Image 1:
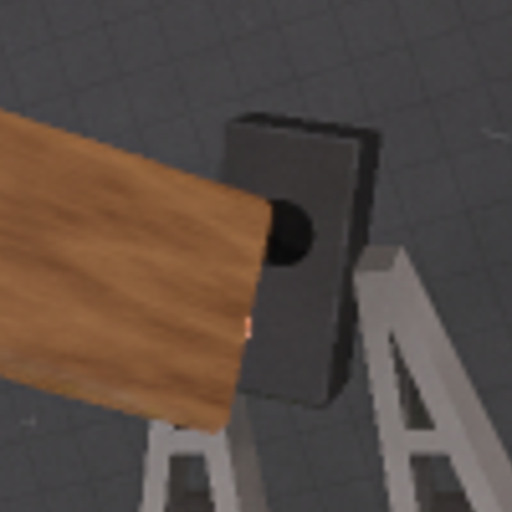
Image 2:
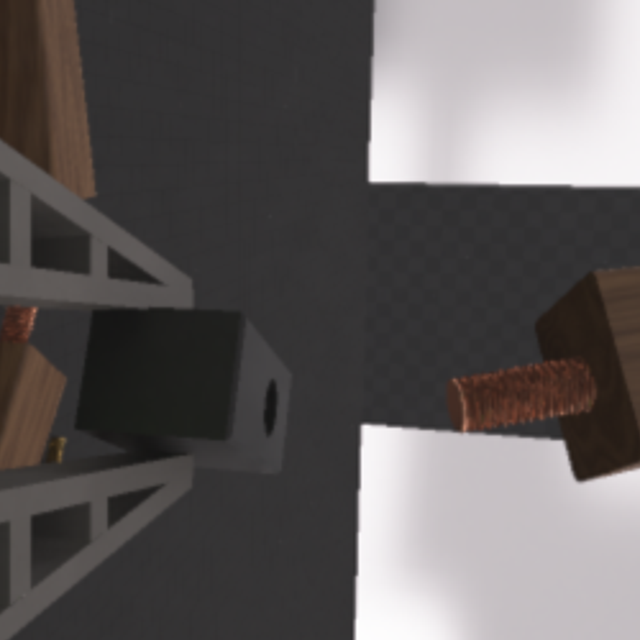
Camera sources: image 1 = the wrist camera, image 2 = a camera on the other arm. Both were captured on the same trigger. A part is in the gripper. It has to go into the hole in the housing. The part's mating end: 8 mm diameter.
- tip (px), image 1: (220,320)
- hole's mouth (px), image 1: (278,232)
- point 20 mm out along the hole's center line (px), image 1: (248,250)
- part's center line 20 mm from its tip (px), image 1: (138,292)
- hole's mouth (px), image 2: (270,407)
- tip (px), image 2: (454,406)
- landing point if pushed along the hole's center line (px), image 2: (261,392)
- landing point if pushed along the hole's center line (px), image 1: (264,289)
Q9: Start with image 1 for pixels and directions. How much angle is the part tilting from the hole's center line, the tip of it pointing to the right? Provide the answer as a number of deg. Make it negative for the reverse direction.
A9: 14.7
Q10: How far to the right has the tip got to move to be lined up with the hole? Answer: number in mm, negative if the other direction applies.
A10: 1.7
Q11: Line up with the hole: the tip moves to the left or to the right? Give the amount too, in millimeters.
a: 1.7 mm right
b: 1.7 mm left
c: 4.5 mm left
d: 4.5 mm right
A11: a
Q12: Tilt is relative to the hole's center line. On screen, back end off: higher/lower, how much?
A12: Higher, 15.7°
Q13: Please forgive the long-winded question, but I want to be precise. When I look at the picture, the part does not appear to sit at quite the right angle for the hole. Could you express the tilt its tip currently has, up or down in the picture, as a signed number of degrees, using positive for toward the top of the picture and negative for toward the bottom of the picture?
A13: -15.7°
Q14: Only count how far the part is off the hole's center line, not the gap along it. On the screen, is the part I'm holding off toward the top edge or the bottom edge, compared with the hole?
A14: bottom
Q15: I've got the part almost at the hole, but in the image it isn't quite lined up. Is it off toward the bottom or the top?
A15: bottom
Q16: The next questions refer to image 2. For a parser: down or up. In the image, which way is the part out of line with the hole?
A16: up
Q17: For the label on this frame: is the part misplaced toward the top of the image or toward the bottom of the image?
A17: Top
